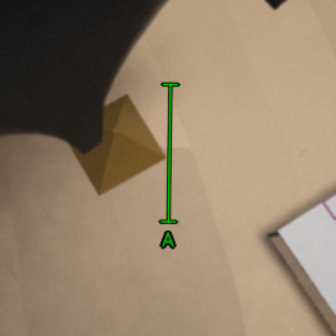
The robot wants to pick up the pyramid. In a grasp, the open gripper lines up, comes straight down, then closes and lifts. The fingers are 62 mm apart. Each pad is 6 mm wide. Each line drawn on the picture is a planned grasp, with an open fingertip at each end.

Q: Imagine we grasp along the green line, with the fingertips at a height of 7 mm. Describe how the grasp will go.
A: The fingers miss it, and close on air.
